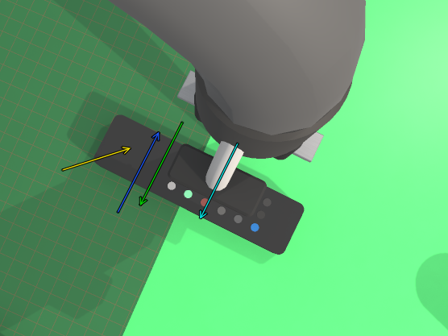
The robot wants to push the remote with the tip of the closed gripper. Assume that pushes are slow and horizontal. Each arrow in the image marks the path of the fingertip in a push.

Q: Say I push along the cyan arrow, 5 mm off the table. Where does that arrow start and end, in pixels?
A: From (237, 143) to (200, 217)

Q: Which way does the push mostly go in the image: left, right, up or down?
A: down

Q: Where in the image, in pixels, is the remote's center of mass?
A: (198, 184)

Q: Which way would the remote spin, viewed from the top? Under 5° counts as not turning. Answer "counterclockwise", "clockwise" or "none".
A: clockwise
